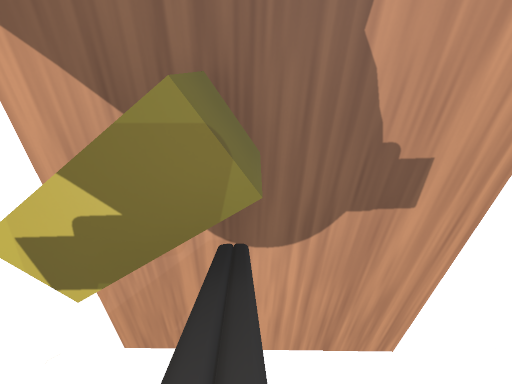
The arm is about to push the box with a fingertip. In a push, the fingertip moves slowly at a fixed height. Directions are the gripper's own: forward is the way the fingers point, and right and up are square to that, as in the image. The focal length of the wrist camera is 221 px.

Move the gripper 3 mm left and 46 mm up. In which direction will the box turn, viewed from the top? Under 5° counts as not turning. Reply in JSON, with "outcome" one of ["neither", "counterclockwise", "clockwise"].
{"outcome": "counterclockwise"}

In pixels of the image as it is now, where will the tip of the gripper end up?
[212, 148]

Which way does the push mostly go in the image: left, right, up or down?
up
